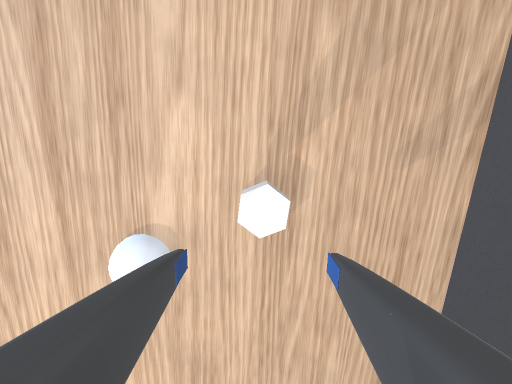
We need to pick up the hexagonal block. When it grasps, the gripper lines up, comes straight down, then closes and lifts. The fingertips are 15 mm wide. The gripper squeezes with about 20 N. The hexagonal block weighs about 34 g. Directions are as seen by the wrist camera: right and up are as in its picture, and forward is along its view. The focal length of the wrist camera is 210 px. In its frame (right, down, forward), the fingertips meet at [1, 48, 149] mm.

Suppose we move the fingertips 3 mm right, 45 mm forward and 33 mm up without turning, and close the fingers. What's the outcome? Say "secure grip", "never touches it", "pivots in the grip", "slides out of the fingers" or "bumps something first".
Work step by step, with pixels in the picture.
Open fingertips: [206, 207] and [313, 210]
Their height above the table: 13 mm
Way in: clear.
The fingers overlap it by 11 mm from their tips.
Width at the pads: 44 mm
Once gripped, the pads press on it about 5° from head-on.
Weight: about 34 g
Center of mass: [263, 208], 0 mm horizontally from the middle of where it's gripped
The pads can hold that.
Answer: secure grip
